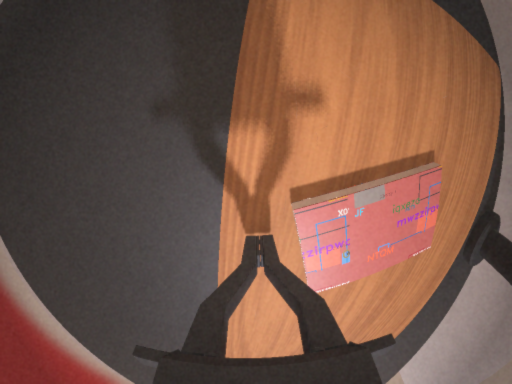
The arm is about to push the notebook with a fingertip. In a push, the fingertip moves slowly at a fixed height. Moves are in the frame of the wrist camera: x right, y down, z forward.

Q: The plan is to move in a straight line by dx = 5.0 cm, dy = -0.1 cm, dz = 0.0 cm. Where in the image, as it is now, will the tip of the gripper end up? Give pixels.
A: (324, 238)

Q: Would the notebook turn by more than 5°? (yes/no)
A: no
